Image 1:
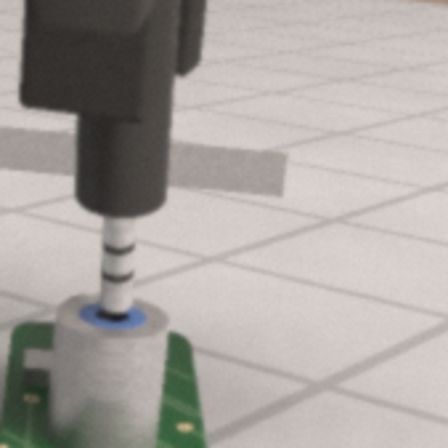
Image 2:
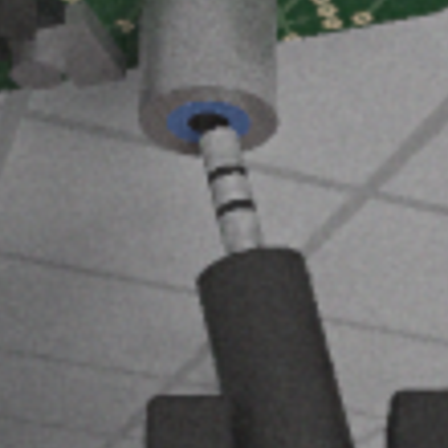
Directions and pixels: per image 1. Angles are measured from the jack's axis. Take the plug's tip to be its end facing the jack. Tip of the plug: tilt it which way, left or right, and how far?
2° to the left
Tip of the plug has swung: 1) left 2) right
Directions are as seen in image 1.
2
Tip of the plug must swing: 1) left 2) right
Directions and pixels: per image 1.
1
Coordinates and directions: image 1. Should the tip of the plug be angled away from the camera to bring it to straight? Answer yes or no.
no
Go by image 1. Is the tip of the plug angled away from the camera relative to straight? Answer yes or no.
yes
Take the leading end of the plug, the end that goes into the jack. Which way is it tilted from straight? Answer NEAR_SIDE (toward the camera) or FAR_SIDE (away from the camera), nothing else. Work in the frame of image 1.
FAR_SIDE
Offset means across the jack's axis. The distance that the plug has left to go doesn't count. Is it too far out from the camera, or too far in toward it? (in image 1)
Too far in toward the camera, 1 mm.
